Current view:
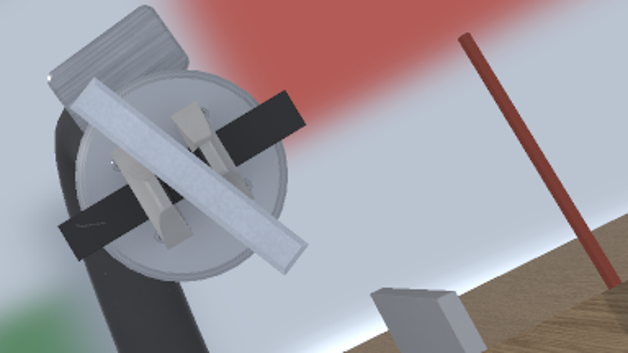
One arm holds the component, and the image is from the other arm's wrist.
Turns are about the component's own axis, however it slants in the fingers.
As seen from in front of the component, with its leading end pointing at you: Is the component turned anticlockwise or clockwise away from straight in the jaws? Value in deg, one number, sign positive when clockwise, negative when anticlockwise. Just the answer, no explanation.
-21
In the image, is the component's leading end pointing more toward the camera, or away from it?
Toward
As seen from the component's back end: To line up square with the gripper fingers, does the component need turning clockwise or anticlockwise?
Anticlockwise
